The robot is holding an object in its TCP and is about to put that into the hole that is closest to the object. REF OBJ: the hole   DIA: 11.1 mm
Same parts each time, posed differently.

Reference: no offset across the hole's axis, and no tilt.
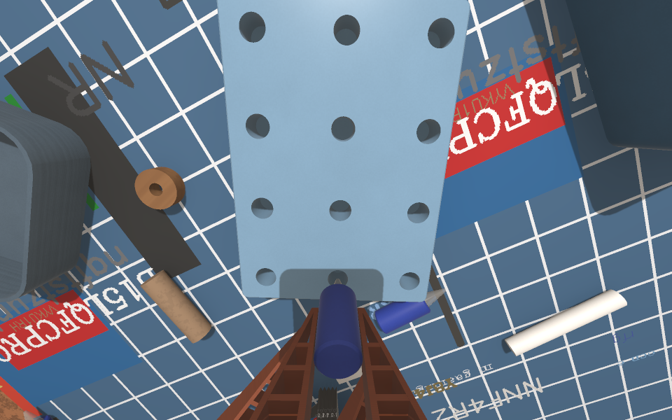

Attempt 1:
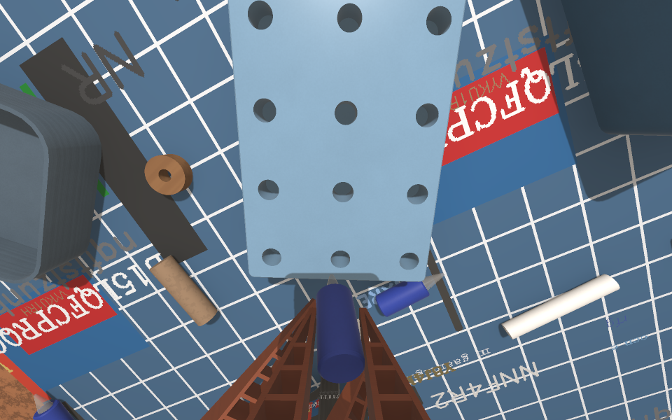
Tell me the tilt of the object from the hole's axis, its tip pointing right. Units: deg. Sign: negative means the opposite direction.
-5
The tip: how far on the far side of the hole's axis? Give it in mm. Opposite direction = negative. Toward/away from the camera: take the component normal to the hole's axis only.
4
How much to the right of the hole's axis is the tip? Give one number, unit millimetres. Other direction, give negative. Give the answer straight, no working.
-5
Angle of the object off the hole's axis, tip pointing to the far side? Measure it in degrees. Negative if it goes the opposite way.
-7
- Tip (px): (331, 275)
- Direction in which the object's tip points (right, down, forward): [-0.08, -0.41, 0.91]

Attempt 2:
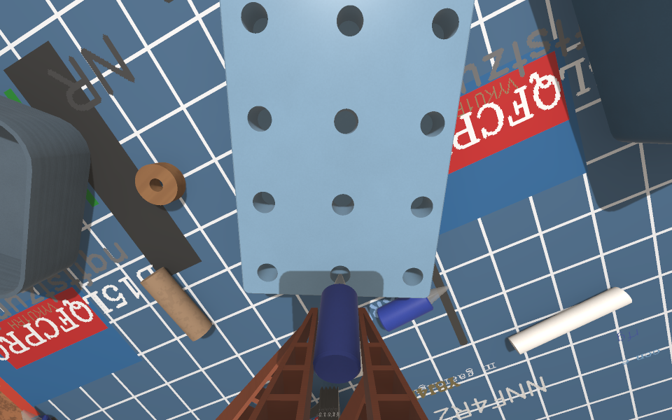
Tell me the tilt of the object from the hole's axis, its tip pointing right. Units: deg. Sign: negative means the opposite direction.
2
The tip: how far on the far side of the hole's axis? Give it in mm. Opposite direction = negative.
0
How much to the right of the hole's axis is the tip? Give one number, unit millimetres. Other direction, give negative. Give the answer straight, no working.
0
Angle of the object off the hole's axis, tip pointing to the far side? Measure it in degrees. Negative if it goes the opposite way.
-8
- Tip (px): (340, 275)
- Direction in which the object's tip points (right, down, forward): [0.04, -0.42, 0.91]

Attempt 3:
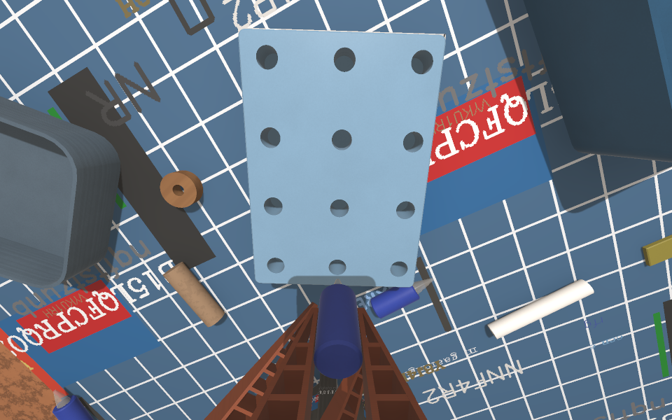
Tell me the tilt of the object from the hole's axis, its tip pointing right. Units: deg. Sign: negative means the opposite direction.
0
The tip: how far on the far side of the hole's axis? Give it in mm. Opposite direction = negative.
-6
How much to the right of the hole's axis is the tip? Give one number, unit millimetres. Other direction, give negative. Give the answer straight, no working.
0
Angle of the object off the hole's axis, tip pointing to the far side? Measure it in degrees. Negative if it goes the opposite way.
0
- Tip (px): (337, 280)
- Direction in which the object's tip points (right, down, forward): [0.01, -0.30, 0.95]

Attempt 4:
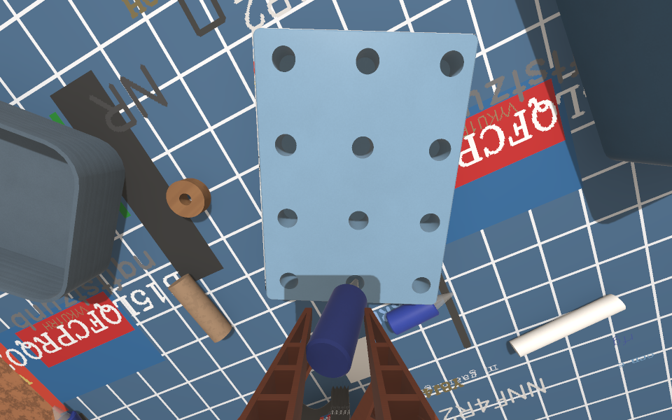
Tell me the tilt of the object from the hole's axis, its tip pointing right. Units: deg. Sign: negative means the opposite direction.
15
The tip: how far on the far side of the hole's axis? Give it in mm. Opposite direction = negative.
-9
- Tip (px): (356, 280)
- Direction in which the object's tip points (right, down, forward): [0.27, -0.30, 0.92]

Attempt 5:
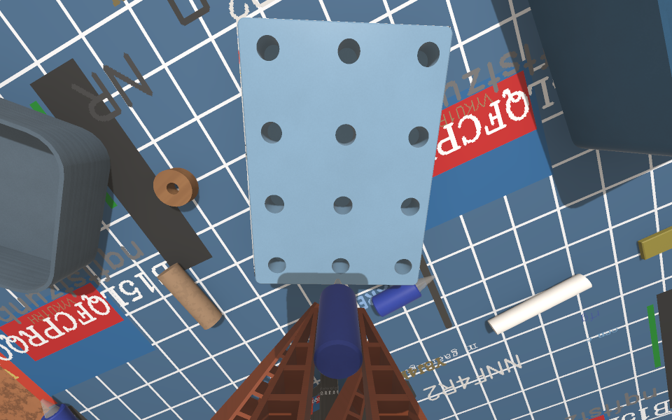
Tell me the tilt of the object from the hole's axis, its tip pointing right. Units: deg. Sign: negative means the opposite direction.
2
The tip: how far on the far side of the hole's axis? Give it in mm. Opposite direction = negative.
-3
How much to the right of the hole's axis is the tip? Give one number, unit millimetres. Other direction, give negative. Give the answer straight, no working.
-2
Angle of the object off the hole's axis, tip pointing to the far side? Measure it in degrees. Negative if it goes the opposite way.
1
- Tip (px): (337, 280)
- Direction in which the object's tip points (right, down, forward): [0.01, -0.30, 0.95]

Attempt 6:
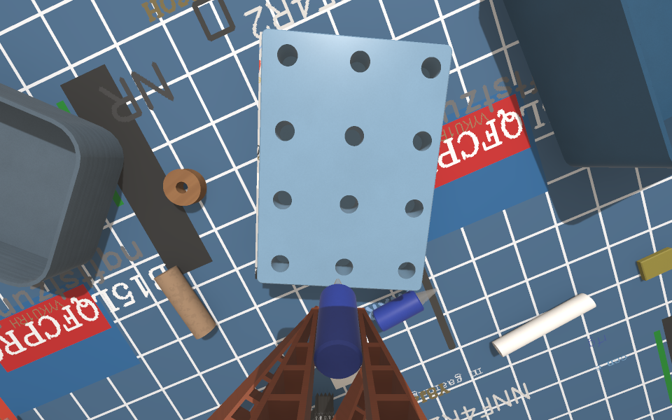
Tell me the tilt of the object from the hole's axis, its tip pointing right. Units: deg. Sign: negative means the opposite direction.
3
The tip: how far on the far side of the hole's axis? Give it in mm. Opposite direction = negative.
-1
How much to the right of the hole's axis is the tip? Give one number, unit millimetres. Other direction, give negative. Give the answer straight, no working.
-5
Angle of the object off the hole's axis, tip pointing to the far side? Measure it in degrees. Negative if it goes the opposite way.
-7
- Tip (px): (337, 280)
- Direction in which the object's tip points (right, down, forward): [0.01, -0.30, 0.95]

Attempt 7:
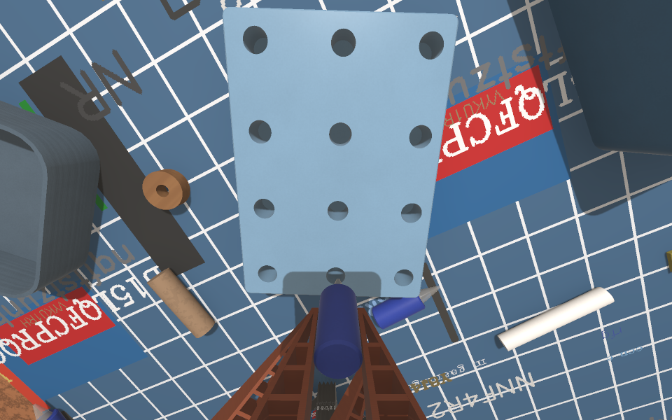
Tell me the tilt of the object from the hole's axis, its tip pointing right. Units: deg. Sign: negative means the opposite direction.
0
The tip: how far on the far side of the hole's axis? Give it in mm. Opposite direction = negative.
-2
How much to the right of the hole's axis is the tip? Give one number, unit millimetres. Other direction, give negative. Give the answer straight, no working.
1
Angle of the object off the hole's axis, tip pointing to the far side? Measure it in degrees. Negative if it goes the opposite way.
0
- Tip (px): (338, 280)
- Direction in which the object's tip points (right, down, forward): [0.01, -0.30, 0.96]
